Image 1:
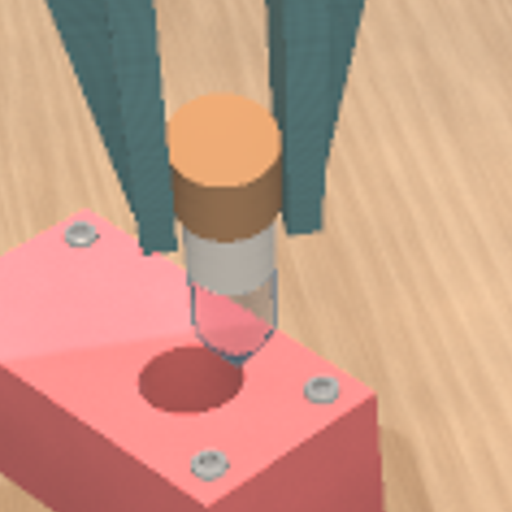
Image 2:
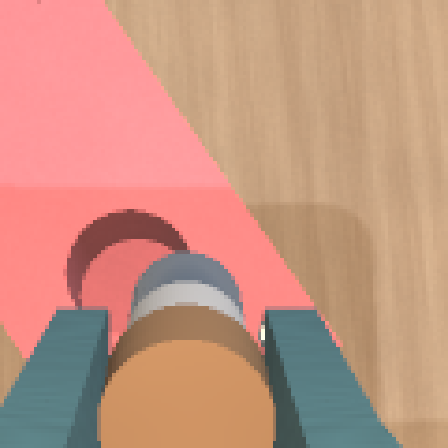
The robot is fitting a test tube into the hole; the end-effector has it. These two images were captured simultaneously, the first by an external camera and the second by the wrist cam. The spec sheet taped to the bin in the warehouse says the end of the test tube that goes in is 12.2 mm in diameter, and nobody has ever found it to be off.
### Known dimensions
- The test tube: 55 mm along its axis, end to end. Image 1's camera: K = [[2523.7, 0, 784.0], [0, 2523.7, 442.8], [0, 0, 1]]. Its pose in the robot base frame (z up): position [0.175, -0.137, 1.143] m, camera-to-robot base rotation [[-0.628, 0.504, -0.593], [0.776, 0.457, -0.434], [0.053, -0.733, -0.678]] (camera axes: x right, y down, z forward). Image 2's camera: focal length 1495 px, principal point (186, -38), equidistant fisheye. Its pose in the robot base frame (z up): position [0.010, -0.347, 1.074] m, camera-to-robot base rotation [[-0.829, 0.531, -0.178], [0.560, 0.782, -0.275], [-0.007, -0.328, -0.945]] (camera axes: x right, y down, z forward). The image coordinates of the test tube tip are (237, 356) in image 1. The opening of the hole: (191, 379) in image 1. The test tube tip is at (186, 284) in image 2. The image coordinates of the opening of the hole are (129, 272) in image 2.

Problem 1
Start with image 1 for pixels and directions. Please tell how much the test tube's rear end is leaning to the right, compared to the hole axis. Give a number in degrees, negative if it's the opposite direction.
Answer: 1
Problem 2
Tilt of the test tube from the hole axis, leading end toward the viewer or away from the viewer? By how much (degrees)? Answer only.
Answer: Away, 19°
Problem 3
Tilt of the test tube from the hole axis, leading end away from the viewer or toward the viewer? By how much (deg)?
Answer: Away, 19°
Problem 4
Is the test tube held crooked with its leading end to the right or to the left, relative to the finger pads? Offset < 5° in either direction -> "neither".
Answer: neither
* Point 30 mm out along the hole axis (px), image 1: (168, 218)
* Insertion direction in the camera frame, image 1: [-0.05, 0.73, 0.68]
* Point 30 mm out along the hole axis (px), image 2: (116, 235)
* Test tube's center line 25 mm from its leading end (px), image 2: (186, 336)
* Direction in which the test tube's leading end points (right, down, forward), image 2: [0.00, 0.00, 1.00]
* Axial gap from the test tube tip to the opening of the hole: 5 mm
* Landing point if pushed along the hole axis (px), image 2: (186, 288)
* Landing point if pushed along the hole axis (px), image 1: (240, 380)
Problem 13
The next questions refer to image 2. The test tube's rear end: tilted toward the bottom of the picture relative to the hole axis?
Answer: Yes
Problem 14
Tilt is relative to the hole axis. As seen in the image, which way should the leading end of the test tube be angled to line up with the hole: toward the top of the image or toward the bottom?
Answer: bottom
